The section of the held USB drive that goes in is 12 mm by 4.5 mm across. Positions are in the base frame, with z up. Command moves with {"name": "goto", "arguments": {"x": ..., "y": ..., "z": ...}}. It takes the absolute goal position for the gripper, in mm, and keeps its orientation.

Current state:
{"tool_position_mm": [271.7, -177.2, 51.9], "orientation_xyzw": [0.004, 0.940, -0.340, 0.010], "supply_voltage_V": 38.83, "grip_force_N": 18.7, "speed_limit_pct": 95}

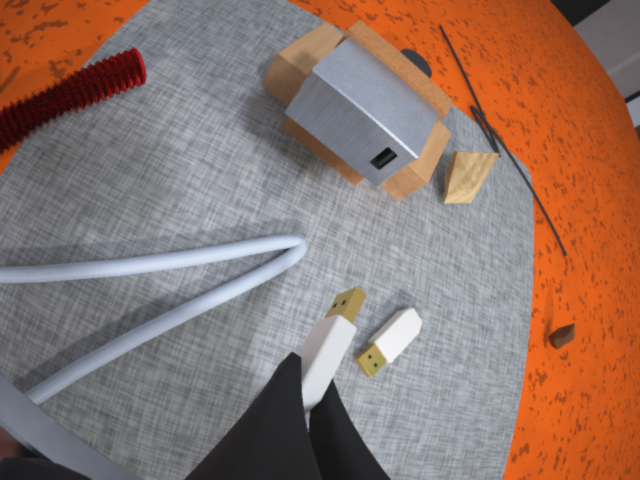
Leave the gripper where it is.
{"name": "goto", "arguments": {"x": 271.7, "y": -177.2, "z": 51.9}}
